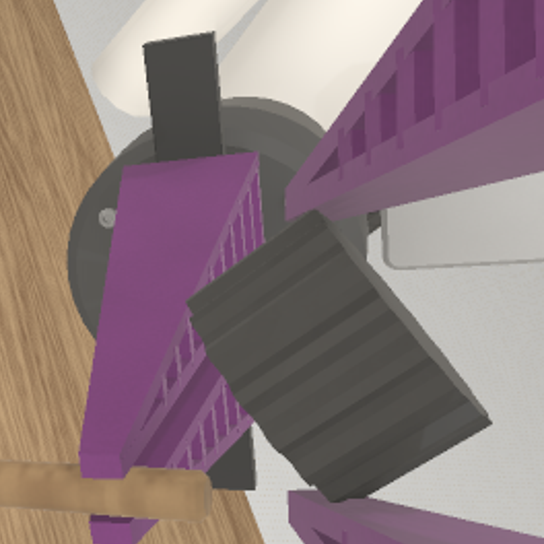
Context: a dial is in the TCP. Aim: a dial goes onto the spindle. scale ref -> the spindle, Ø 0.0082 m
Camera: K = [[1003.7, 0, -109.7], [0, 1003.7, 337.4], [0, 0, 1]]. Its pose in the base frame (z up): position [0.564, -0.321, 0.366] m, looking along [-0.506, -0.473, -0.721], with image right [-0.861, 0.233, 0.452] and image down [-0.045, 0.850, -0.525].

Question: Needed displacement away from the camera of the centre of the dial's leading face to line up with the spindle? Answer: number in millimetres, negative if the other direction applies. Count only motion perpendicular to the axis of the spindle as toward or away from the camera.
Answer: 18.6
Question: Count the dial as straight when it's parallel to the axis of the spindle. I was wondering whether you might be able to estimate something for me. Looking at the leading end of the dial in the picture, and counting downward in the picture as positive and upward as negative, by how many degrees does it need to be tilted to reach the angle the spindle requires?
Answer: -35°
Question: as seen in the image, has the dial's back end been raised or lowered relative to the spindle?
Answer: it's been raised.
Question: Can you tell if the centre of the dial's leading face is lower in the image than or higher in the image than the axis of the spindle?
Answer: Higher
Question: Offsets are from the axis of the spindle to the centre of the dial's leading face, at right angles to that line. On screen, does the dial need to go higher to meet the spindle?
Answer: No
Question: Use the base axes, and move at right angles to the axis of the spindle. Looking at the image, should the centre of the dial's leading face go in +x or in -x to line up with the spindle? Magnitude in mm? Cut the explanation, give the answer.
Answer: 15.6 mm -x
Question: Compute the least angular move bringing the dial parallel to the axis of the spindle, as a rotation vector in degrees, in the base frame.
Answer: [-30, -11, -13]
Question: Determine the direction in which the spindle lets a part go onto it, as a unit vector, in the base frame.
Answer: [0.49, -0.43, -0.76]
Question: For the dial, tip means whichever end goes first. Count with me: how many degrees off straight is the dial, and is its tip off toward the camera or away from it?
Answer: 5 degrees, away from the camera.
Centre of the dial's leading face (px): [267, 397]
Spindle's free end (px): [208, 496]
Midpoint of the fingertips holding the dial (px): [310, 355]
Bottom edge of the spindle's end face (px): [207, 516]
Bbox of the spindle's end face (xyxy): [203, 477, 212, 516]
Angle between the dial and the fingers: 64°
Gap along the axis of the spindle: 11.7 mm
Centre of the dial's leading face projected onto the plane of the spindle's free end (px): [179, 396]
